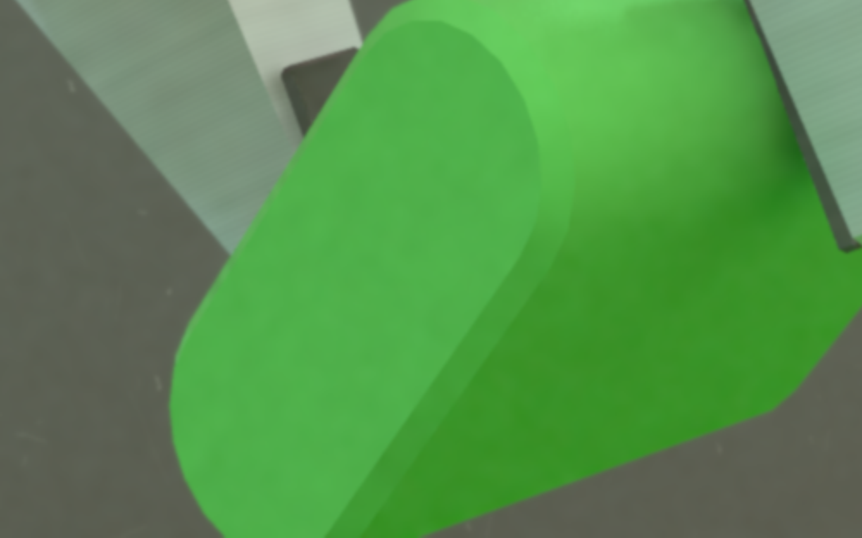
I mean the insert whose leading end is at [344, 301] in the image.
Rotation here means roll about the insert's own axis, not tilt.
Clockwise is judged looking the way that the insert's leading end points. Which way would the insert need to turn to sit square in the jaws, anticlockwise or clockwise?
Anticlockwise

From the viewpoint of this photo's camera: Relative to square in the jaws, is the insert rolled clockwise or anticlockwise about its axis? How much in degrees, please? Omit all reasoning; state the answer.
26° anticlockwise

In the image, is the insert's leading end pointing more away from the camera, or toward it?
Toward

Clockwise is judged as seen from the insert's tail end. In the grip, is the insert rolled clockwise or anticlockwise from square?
Clockwise

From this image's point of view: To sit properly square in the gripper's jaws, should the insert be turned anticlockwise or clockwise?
Clockwise
